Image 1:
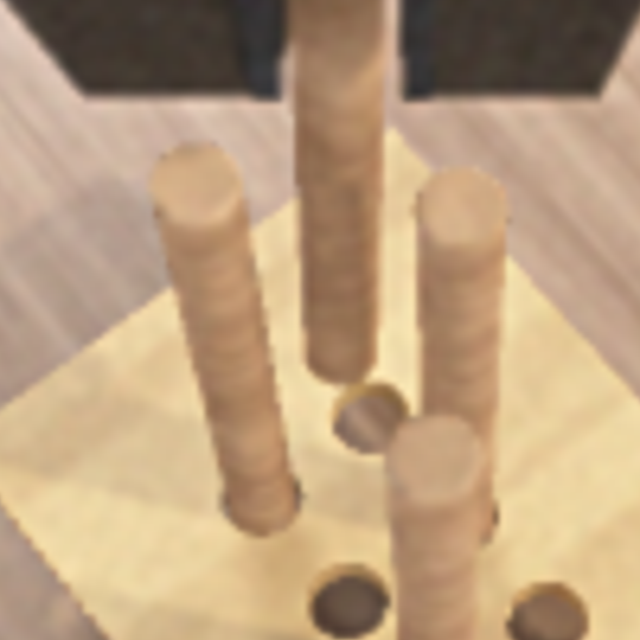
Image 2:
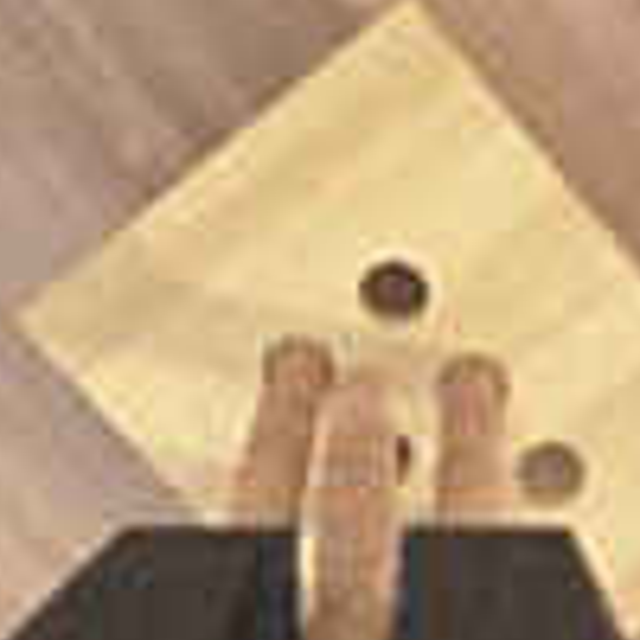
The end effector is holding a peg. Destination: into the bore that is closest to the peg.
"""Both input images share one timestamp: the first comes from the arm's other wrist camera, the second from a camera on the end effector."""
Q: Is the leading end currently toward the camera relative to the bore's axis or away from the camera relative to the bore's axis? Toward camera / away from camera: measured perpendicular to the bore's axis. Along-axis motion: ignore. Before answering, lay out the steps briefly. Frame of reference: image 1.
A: Image 1: leading end at x=341, y=354, bore at x=370, y=417
Image 2: leading end at x=364, y=393, bore at x=393, y=295
Let g be the gap along the axis, d the offset away from image 1's camera, and s the offset to the right in image 1
s ≈ -1.5 mm
In image 1 it looks 4.0 mm out along the axis: 0.39 g + 0.92 d + 0.01 s = 4.0
In image 2 it looks 6.9 mm out along the axis: 0.32 g - 0.92 d - 0.24 s = 6.9
Solving: g = 14.9 mm, d = -1.9 mm
=> Toward
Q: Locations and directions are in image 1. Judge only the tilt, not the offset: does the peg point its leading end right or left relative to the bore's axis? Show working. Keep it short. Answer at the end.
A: Leading end at x=341, y=354
30 mm back along its center line: x=338, y=92
If it were straight, that would be at x=314, y=102
The difference has a component of 24.5 px right
At about 20.4 px/mm, that's 24.5 / 20.4 = 1.2 mm
Its back end leans asin(1.2 / 30) = 2° that way, so its leading end points left
=> Left
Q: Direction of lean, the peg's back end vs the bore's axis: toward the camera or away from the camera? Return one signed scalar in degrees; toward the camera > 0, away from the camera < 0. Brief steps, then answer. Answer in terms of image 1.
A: If it were straight, the peg would be seen about 24° from end-on
It's seen about 25° from end-on
Its back end leans 25 - 24 = 1° away from the camera, so its leading end points toward the camera
=> -1
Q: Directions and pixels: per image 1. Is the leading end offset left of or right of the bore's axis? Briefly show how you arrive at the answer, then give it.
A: Leading end at x=341, y=354, bore at x=370, y=417
Gap along the axis ≈ 14.8 mm
Pushed straight in, it lands at x=350, y=445
Its miss has a component of 22.6 px left
Scale that way ≈ 14.9 px/mm
Offset = 22.6 / 14.9 = 1.5 mm
=> Left
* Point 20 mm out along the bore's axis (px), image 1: x=360, y=286
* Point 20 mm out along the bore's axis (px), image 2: x=379, y=393
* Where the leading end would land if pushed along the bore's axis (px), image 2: x=376, y=321
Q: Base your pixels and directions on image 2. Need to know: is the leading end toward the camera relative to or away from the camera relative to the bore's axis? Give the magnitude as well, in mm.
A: 2.2 mm away
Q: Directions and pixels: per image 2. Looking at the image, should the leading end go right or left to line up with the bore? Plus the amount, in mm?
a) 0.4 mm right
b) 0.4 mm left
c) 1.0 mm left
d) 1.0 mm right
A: d
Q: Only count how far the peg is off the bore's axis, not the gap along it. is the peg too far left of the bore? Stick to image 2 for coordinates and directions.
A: yes
